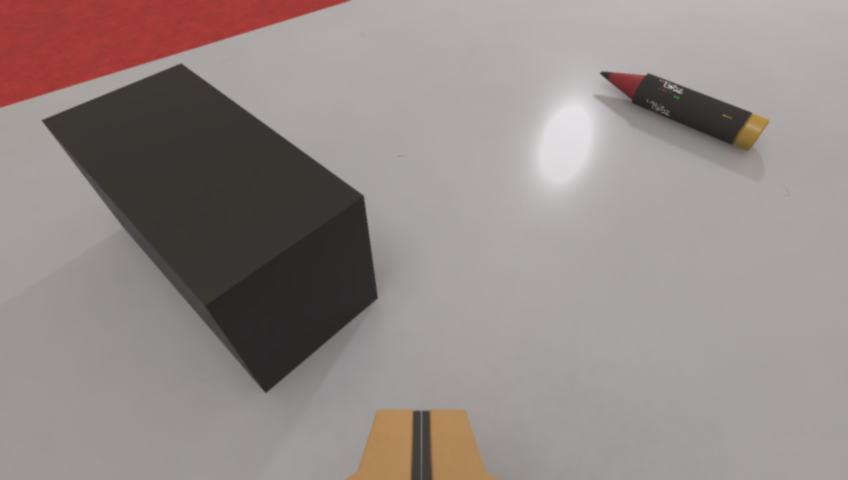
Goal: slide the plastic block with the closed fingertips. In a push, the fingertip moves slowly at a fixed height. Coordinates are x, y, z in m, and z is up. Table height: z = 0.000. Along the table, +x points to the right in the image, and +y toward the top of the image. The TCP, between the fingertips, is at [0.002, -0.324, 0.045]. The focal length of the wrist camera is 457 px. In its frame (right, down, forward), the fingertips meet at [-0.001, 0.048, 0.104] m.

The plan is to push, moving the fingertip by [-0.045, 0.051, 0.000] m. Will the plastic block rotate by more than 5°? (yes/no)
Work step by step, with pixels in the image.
The push goes from [421, 450] to [270, 266].
In the image, it goes mostly up.
The center of mass is at [219, 214]. Projected to the push's height, it's at [204, 183].
The push's line passes through the center of mass.
Pushing up, through the center of mass, slides it with almost no turn.
Answer: no

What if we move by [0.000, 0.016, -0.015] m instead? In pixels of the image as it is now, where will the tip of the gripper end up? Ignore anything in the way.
[421, 401]

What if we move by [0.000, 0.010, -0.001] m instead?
[421, 409]

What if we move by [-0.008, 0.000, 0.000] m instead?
[384, 450]

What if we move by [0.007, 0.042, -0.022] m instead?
[444, 330]

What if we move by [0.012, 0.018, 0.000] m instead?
[468, 374]
